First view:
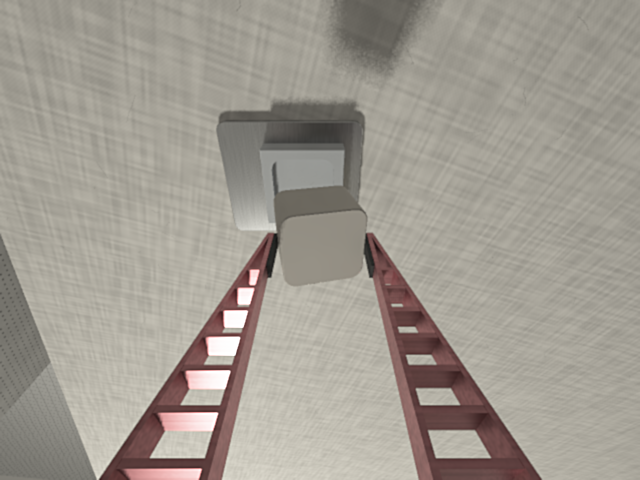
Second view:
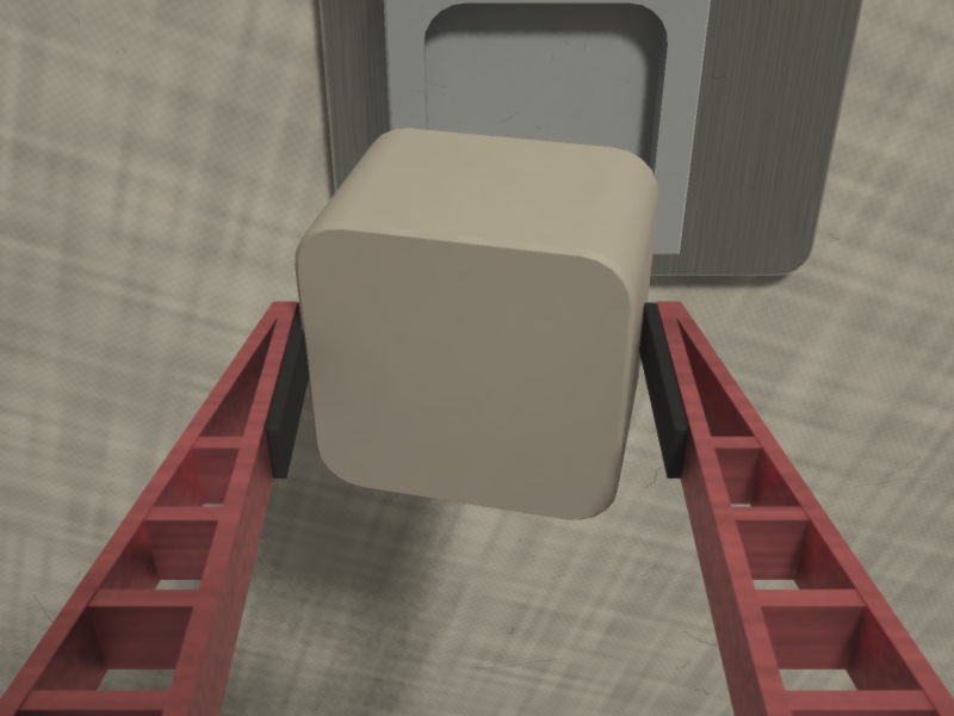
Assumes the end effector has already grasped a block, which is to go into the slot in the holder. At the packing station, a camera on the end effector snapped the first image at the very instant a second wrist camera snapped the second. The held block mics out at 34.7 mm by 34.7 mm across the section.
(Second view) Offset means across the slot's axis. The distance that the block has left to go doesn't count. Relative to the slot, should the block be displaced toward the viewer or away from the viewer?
Toward the viewer
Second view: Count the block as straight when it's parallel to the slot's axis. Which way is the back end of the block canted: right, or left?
It's canted left.
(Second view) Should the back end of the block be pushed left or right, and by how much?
Right, 13.1°
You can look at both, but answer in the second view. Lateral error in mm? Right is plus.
-7 mm
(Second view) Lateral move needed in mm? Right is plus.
7 mm
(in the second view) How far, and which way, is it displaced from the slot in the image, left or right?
7 mm left
